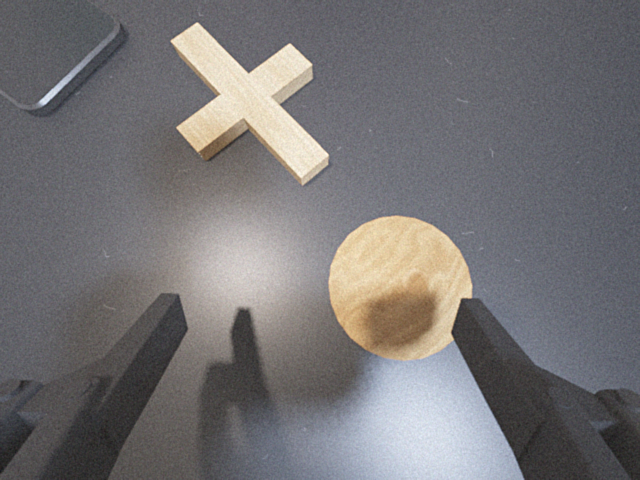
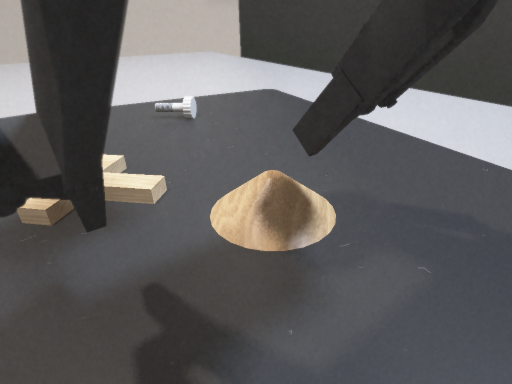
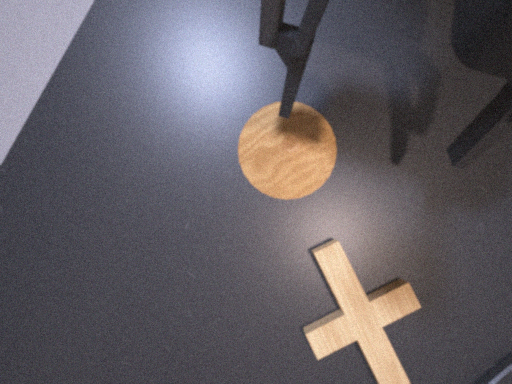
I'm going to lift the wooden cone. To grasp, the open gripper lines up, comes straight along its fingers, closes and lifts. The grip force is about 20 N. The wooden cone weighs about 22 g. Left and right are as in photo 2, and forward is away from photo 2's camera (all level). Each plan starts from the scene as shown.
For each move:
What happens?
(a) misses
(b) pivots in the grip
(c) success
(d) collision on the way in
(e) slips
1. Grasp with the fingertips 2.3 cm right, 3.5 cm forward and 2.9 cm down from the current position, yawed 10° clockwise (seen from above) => e
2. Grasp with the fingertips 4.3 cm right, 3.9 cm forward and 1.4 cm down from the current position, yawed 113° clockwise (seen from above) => a
